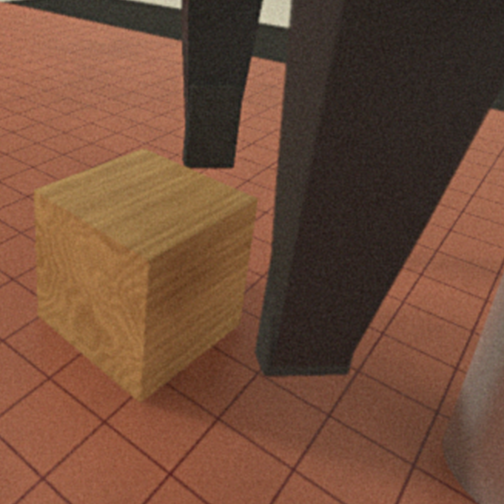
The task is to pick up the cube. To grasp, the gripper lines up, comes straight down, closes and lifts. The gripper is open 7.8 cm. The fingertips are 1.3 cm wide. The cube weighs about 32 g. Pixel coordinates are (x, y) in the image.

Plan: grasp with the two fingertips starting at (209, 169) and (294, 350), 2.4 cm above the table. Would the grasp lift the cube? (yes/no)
no
